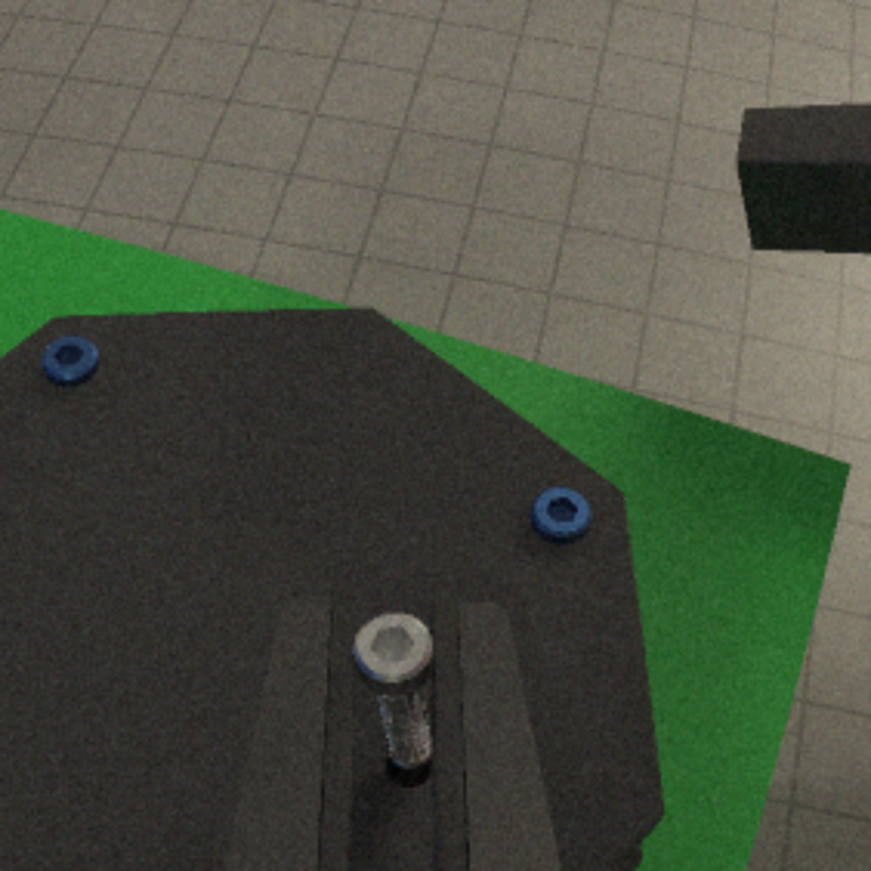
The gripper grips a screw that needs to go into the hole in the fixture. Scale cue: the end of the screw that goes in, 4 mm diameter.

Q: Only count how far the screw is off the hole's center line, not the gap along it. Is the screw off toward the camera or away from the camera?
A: away from the camera

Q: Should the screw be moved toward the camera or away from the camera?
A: toward the camera

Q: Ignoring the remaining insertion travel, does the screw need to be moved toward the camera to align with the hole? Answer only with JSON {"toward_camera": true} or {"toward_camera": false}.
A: {"toward_camera": true}

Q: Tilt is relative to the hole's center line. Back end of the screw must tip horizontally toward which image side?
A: Right
